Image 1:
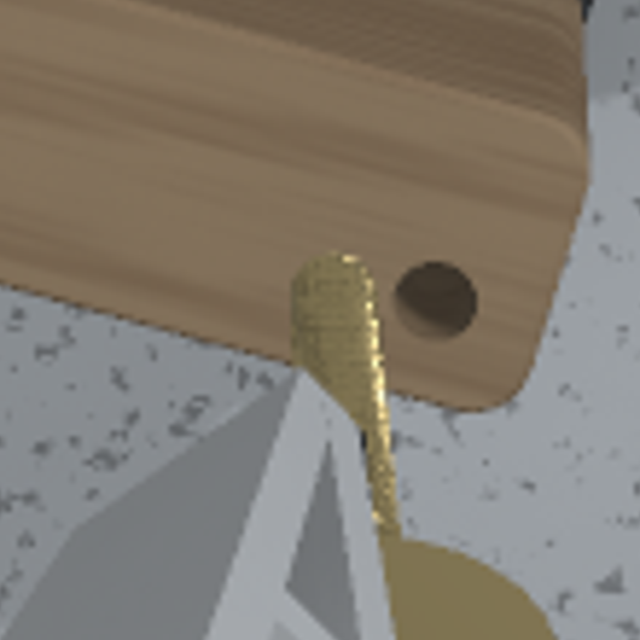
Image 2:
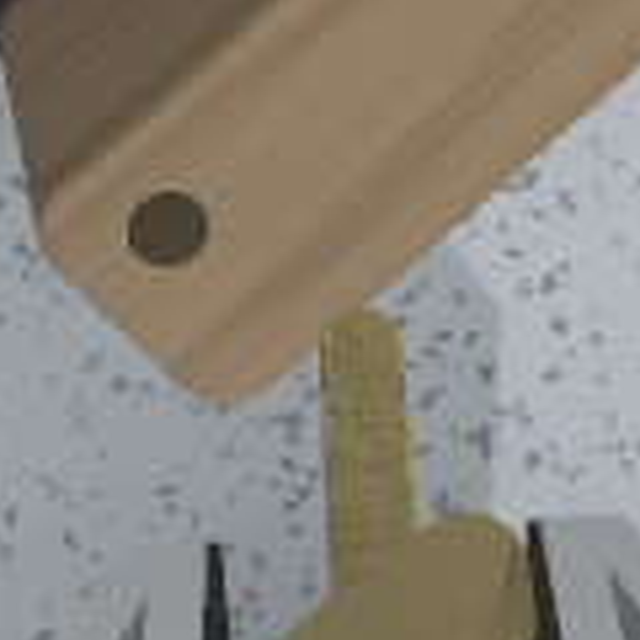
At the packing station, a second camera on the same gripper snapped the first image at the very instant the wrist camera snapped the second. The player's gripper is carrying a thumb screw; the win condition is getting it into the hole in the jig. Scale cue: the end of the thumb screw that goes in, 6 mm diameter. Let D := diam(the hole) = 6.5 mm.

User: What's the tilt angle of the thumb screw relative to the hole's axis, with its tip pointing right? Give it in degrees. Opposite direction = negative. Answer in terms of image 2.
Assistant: +9.2
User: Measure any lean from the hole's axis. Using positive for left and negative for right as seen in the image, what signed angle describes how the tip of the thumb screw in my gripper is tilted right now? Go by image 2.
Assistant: -9.2°
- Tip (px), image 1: (333, 289)
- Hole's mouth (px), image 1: (435, 301)
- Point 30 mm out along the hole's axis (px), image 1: (418, 463)
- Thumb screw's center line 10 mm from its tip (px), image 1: (338, 360)
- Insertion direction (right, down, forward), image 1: [0.09, -0.29, 0.95]
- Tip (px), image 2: (360, 341)
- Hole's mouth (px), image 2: (168, 229)
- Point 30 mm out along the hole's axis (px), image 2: (223, 409)
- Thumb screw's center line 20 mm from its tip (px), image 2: (369, 487)
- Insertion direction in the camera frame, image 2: [-0.18, -0.38, 0.91]
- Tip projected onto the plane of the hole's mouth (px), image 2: (306, 218)
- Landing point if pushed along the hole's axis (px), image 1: (354, 187)
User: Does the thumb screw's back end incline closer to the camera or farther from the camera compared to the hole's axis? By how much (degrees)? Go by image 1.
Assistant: 6.2° farther
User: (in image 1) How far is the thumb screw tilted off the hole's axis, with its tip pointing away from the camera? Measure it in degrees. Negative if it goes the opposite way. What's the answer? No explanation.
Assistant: -6.2
